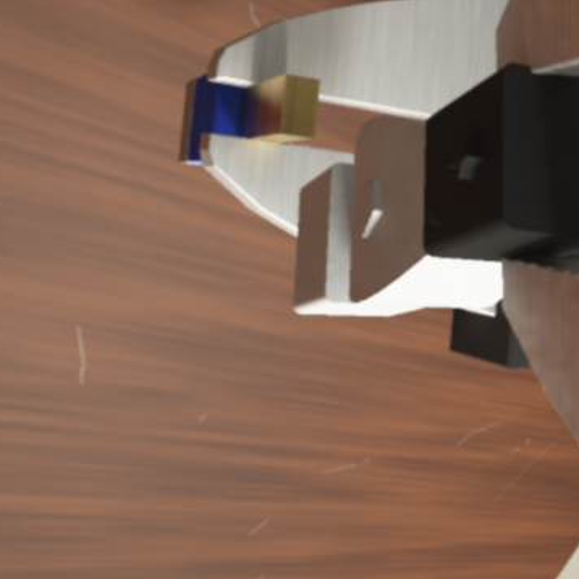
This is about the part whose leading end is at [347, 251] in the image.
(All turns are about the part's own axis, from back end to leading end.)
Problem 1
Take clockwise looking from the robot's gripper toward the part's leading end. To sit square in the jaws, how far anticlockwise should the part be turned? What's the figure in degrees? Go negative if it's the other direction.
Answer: 9
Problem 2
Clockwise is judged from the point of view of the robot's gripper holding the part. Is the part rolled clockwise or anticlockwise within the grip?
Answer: Clockwise
